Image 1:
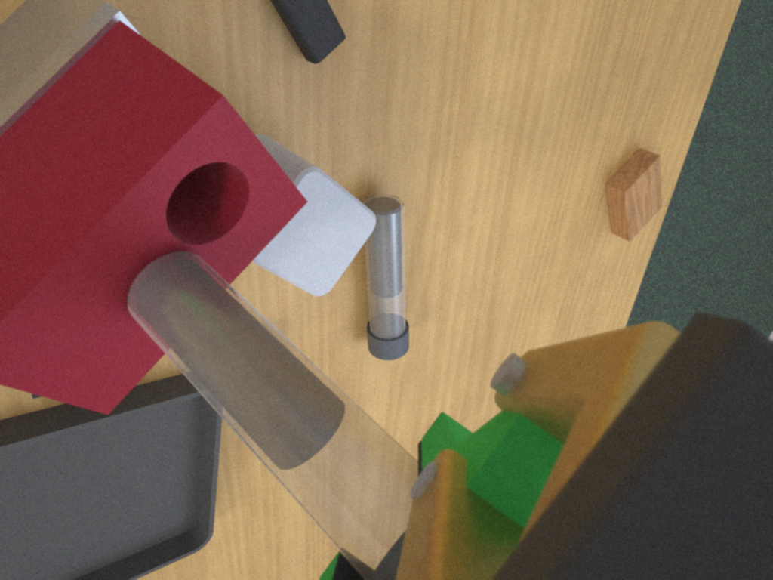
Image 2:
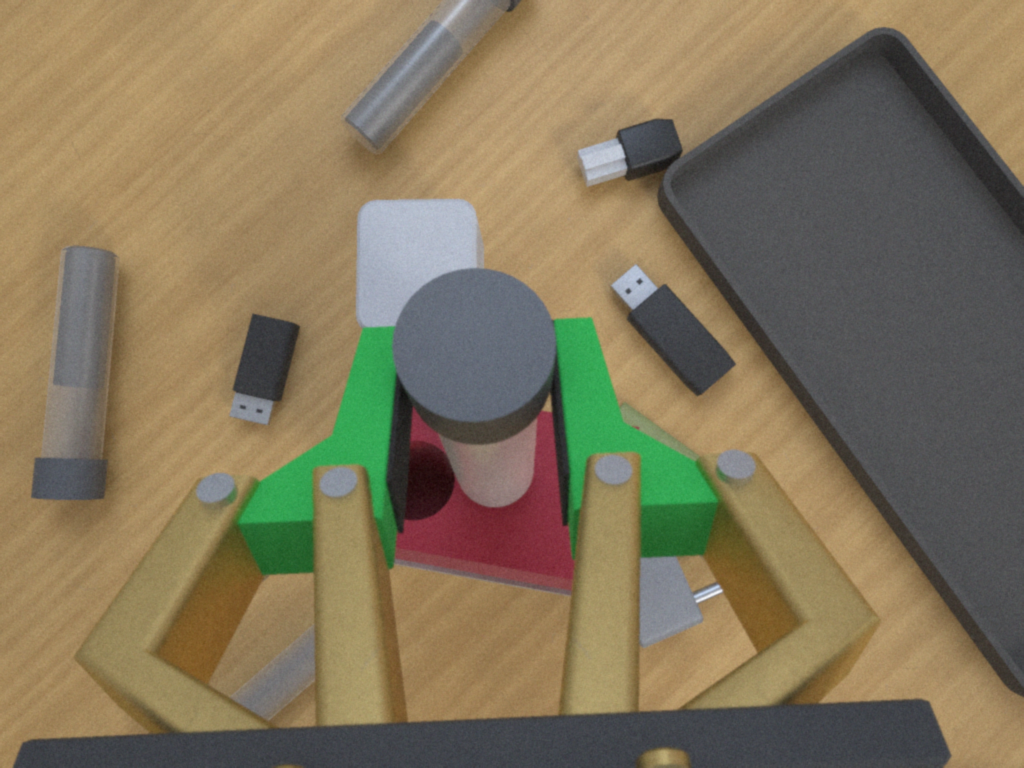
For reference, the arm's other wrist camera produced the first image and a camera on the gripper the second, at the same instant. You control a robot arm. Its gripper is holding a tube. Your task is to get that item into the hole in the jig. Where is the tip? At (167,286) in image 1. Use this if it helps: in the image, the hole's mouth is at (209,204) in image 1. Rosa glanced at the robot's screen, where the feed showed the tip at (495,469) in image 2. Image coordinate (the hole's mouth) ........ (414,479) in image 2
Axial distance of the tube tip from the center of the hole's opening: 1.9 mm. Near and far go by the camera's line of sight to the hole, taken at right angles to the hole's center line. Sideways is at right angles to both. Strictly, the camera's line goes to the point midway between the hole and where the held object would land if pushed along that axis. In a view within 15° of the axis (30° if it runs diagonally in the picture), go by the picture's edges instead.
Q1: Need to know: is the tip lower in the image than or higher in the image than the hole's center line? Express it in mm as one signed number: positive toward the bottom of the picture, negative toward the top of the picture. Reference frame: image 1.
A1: 18.3
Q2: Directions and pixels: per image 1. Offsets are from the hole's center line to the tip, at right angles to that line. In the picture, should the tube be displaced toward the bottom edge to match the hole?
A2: No
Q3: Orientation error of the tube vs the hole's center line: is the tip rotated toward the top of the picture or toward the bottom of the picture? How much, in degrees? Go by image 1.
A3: 1° down
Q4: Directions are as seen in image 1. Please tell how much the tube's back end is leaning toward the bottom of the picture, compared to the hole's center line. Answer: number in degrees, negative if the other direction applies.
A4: -1
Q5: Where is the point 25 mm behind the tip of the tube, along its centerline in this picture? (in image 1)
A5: (235,356)
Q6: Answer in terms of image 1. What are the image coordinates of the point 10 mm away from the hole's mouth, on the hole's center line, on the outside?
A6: (236,229)
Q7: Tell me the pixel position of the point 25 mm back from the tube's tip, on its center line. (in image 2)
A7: (491,445)
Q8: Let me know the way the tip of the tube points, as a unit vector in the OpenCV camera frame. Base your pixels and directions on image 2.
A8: [0.01, 0.30, 0.95]
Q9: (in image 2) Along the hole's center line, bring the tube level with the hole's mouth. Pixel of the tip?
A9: (495,470)
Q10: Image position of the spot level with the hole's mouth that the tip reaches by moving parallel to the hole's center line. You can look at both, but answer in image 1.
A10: (162,281)
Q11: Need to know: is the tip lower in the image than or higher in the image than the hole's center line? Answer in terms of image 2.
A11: Higher
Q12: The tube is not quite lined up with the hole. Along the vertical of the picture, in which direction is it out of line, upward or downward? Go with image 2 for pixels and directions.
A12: Upward
